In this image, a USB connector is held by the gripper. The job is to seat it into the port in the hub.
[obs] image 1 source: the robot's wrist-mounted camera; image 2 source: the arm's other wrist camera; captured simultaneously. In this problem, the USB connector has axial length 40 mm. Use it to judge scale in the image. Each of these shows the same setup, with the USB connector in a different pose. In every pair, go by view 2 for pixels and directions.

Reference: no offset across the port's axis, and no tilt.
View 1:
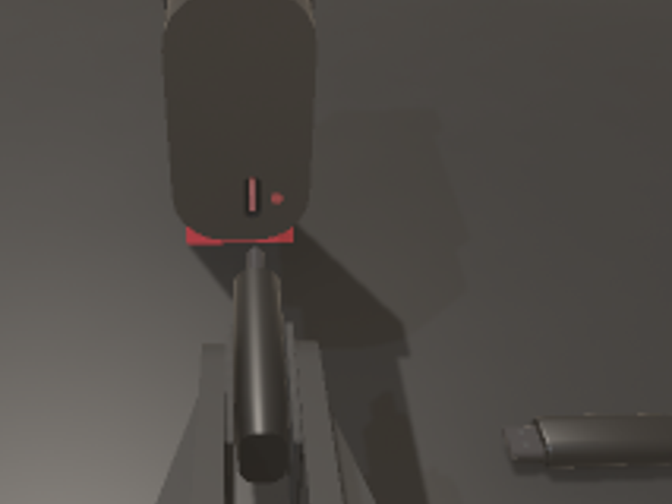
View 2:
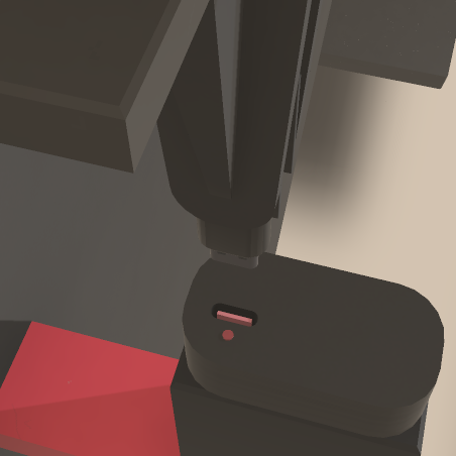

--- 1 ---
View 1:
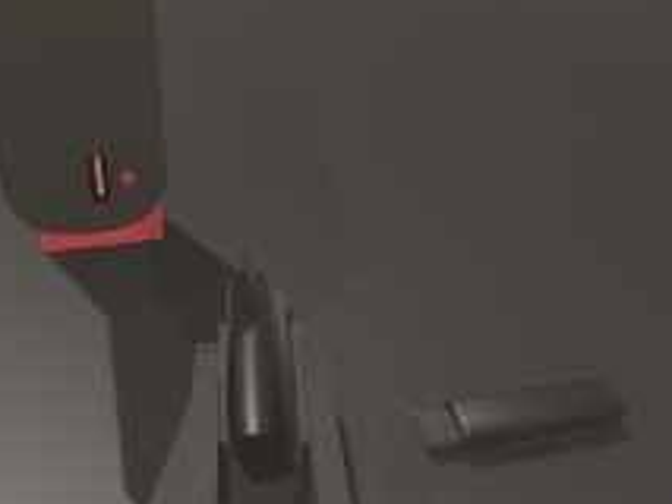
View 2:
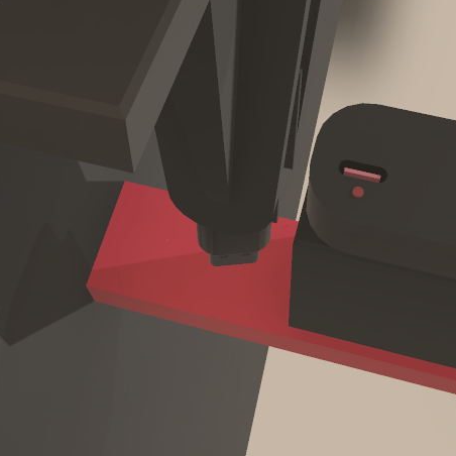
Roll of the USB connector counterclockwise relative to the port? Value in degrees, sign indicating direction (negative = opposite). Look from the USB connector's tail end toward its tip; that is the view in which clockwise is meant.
21.6
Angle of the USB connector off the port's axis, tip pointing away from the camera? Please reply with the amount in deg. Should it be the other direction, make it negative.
-9.8
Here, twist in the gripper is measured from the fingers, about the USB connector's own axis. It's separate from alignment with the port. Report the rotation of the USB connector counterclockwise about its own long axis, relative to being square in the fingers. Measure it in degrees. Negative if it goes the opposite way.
21.6
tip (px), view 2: (234, 259)
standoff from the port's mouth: 3.4 mm

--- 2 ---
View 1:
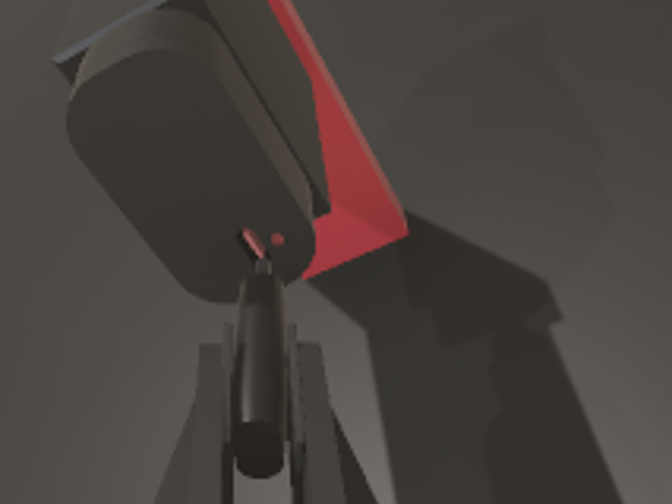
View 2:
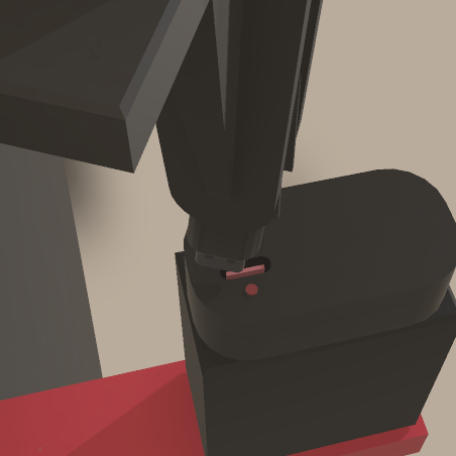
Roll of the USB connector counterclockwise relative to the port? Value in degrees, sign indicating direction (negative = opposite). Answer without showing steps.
-23.3
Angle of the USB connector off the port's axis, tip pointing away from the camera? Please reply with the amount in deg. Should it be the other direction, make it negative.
-1.5
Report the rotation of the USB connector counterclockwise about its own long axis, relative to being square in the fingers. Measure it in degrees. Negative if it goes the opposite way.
5.5
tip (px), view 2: (219, 263)
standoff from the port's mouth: 2.4 mm

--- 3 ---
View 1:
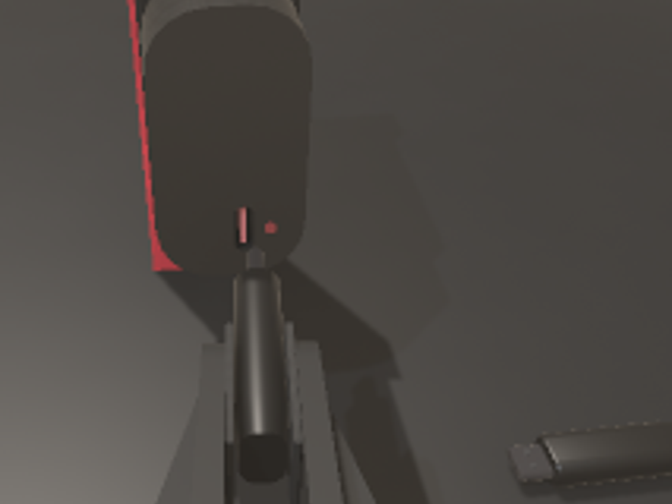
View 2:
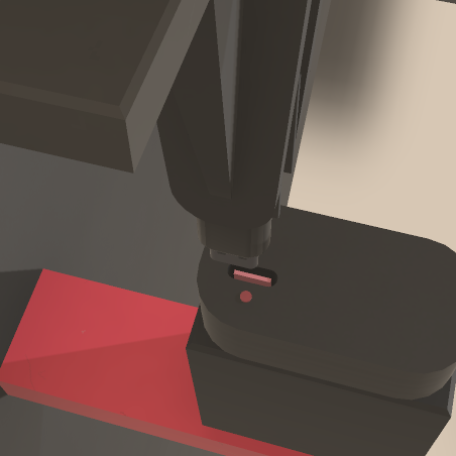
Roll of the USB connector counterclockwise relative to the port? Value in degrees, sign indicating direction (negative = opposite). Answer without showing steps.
0.0
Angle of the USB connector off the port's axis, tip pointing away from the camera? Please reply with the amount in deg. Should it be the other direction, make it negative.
-5.4
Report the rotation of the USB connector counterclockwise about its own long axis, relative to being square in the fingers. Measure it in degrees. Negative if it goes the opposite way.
0.0
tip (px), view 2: (234, 259)
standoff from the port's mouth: 6.8 mm

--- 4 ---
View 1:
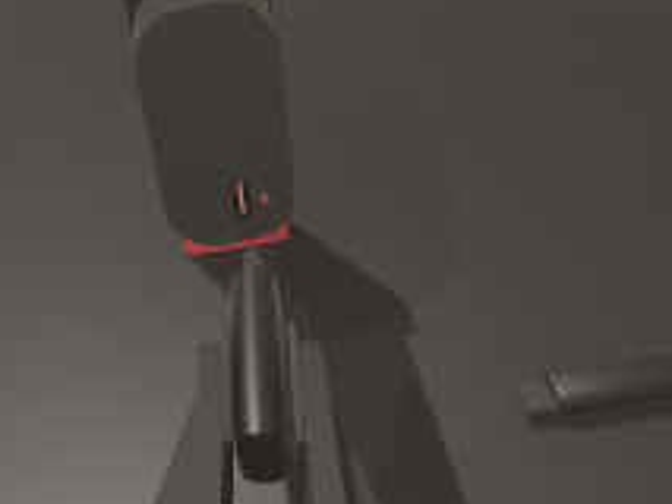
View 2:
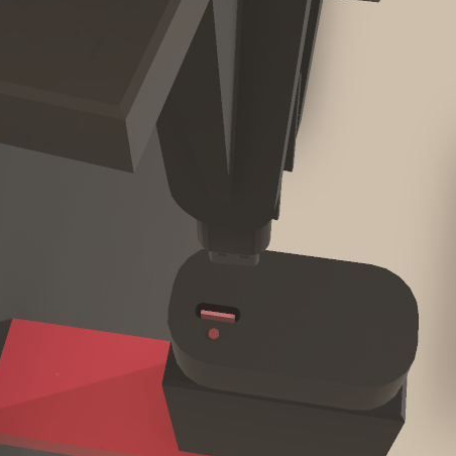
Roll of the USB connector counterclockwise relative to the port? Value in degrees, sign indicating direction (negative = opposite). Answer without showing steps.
2.6
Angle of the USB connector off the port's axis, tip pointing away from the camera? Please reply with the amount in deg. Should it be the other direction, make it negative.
-5.0
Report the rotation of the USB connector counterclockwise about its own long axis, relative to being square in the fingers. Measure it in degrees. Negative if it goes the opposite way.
9.2
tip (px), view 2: (234, 259)
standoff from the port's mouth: 25.2 mm

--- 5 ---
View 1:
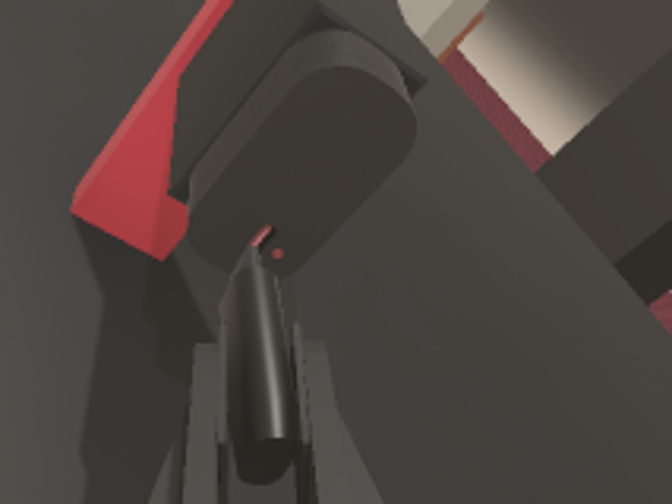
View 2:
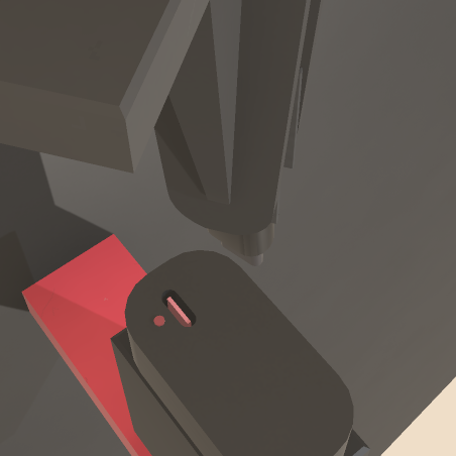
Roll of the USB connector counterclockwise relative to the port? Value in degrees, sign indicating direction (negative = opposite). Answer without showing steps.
14.3
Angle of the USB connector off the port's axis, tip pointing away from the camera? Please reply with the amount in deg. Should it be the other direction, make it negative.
2.4
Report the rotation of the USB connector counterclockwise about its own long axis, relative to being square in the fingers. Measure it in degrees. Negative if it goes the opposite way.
-21.9
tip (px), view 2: (241, 251)
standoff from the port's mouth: 20.7 mm
